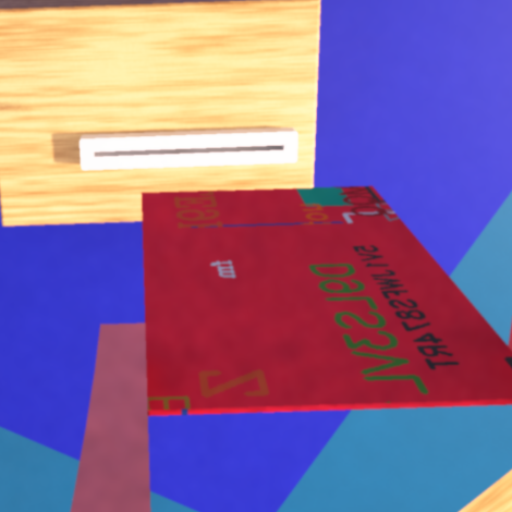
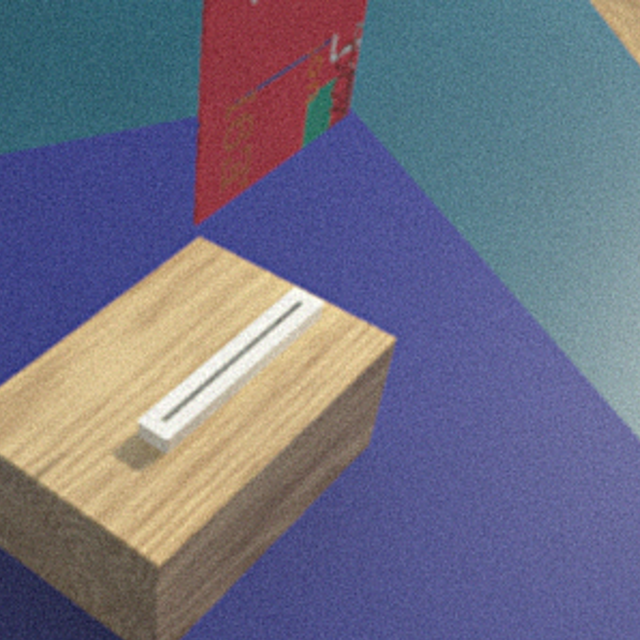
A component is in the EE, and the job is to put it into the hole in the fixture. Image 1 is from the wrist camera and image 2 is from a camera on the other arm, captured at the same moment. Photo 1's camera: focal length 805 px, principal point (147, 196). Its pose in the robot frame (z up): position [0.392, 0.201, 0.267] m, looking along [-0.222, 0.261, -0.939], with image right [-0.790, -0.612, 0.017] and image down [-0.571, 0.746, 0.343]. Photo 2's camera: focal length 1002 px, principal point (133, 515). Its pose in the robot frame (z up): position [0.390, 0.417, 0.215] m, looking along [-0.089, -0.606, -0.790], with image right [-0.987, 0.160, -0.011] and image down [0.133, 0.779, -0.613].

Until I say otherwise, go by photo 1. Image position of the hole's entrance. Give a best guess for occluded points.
(189, 151)
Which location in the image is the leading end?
(256, 190)
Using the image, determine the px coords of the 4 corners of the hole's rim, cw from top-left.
(94, 151), (282, 144), (282, 150), (95, 157)
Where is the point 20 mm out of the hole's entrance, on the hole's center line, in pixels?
(193, 173)
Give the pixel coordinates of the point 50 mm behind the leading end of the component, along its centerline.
(298, 286)
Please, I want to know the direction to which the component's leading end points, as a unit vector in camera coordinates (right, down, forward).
[-0.02, -0.34, 0.94]
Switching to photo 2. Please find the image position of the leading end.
(274, 167)
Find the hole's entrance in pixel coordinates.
(235, 358)
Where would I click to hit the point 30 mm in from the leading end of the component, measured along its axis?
(290, 27)
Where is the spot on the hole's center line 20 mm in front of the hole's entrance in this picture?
(241, 293)
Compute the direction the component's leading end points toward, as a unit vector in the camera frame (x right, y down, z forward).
[0.01, 0.61, 0.79]
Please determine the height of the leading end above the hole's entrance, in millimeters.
44.5 mm
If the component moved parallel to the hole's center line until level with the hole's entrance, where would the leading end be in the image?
(256, 325)
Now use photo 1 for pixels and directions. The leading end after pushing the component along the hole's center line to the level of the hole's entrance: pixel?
(234, 138)
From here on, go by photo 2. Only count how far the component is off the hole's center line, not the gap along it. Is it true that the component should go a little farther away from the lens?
No
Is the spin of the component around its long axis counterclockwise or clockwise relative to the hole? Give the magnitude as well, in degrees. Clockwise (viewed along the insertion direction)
Clockwise, 0.5°
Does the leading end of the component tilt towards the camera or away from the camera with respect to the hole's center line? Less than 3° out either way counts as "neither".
neither
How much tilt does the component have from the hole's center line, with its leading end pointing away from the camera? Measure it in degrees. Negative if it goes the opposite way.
0.0
